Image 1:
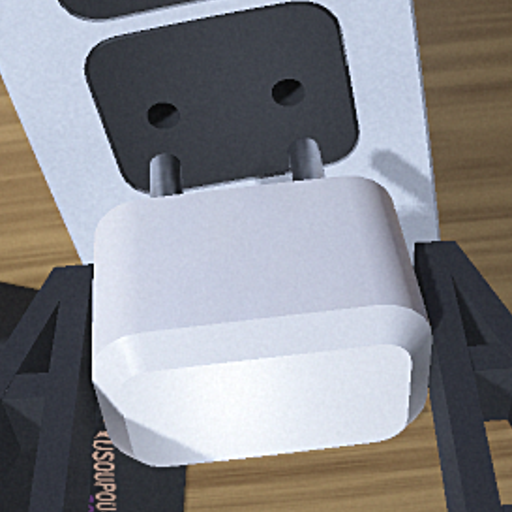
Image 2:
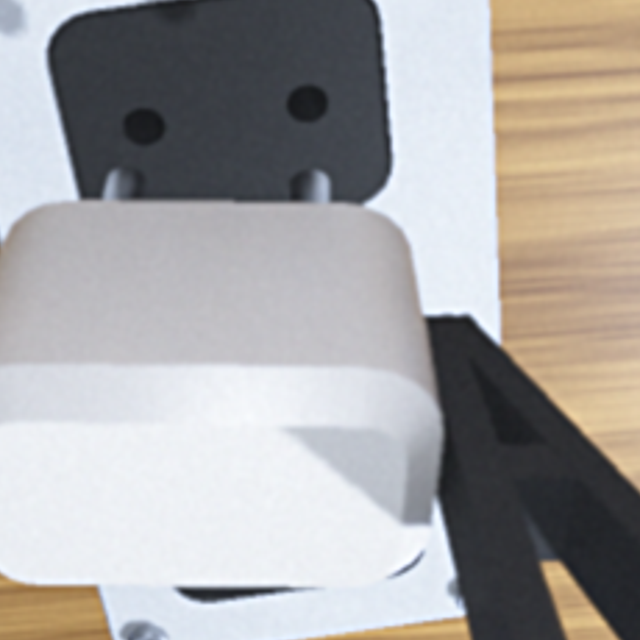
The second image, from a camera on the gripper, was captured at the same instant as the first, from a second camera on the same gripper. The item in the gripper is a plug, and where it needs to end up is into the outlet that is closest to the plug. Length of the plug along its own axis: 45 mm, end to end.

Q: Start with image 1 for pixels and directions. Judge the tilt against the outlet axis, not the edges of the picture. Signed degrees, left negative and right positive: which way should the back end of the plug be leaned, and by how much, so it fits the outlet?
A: -4°
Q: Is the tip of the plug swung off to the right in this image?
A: No.
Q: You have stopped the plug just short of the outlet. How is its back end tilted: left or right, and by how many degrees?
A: Right, 4°
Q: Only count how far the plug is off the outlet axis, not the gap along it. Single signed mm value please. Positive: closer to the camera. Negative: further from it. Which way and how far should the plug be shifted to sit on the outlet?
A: -0.9
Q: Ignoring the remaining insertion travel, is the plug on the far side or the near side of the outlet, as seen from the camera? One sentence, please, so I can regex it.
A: It is on the near side.
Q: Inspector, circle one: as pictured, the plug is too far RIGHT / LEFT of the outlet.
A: Right
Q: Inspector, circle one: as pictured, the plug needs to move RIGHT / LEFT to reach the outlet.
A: Left
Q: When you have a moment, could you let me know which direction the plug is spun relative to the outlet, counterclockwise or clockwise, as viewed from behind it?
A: Clockwise
